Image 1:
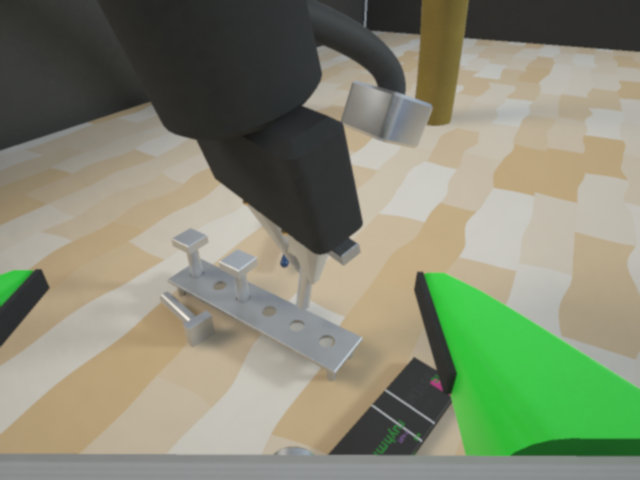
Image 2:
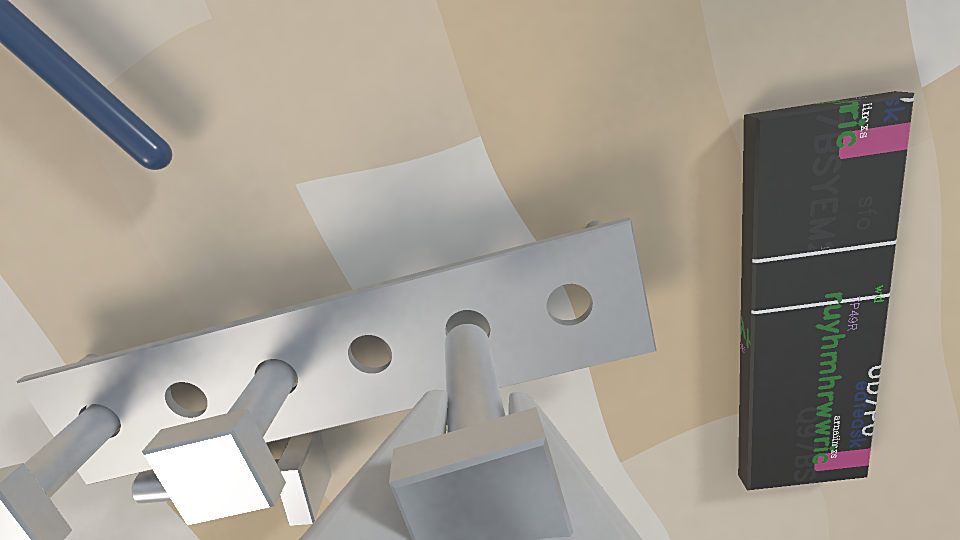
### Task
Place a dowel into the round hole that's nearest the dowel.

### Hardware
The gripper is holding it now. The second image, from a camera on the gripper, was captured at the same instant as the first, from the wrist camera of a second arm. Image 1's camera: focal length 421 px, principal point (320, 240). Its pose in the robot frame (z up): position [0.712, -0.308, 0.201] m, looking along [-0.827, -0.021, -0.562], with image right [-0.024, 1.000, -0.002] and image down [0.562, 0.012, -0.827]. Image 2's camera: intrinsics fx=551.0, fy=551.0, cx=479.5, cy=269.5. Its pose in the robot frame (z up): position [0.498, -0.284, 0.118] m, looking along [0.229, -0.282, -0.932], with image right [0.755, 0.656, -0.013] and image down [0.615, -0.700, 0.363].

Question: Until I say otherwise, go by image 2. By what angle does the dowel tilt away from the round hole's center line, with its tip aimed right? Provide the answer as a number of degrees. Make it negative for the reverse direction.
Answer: -5
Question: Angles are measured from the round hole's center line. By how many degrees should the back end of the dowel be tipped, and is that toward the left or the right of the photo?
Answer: 5°, toward the left.
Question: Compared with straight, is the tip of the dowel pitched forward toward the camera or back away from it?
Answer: The tip is pitched back away from the camera.
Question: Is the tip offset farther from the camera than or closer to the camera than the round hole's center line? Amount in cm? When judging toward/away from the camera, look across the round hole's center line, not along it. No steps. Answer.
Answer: Closer, 0.46 cm
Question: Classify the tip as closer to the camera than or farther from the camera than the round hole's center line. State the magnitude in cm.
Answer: Closer, 0.46 cm
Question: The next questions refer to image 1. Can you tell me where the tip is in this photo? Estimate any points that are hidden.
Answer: (302, 305)
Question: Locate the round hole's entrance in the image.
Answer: (296, 325)
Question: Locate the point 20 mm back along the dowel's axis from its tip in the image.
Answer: (305, 280)
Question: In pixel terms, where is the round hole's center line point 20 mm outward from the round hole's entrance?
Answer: (295, 300)
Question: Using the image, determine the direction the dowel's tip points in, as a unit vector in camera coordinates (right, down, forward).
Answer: [-0.11, 0.81, 0.57]
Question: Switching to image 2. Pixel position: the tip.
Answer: (466, 342)
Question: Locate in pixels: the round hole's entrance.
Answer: (467, 330)
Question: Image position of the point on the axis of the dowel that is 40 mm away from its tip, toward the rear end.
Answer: (484, 485)
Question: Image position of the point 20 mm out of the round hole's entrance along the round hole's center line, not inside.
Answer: (463, 382)
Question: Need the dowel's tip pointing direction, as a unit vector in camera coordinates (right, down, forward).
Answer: [-0.07, -0.29, 0.95]
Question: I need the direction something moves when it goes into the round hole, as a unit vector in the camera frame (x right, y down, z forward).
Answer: [0.01, -0.36, 0.93]
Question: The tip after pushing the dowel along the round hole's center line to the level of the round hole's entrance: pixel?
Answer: (469, 310)
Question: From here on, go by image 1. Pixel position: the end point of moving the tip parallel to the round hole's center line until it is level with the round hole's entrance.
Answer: (303, 322)
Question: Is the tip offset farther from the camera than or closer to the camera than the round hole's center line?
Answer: Farther
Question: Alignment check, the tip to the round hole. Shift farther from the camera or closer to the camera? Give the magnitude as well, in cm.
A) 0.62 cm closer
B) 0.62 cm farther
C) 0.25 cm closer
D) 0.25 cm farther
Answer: C
